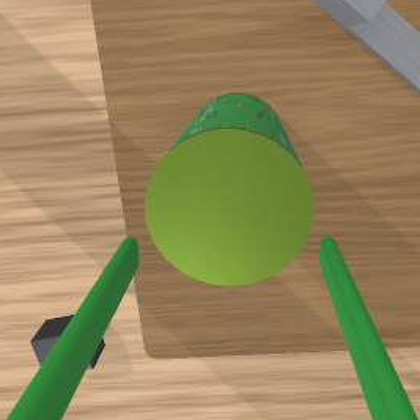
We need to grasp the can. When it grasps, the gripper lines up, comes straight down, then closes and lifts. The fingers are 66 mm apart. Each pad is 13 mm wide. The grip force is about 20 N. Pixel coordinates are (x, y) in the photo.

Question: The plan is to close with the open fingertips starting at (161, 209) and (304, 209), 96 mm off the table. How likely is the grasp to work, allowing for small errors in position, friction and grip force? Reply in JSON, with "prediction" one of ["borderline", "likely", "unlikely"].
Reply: {"prediction": "borderline"}
